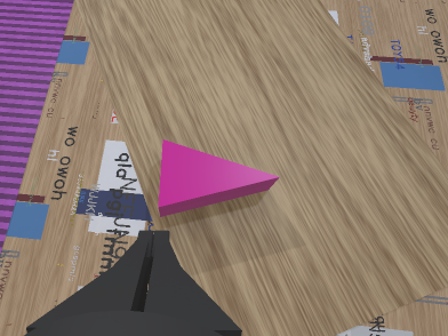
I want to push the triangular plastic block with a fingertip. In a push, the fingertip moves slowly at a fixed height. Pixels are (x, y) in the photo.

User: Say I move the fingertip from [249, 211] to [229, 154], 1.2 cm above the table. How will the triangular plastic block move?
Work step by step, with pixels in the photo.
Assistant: In the photo, it goes mostly up.
The center of mass is at [198, 180].
The push's line passes right of the center of mass.
Pushing up, right of the center of mass, turns it counterclockwise.
Answer: It slides, and turns counterclockwise by about 45° (seen from above).
